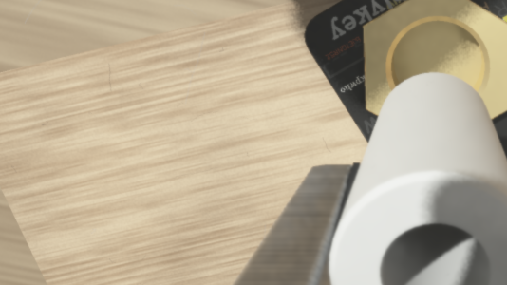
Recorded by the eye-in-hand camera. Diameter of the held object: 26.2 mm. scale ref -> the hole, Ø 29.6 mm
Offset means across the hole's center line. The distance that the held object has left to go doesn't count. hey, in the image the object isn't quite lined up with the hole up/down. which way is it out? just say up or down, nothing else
down
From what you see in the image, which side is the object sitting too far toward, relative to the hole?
The left
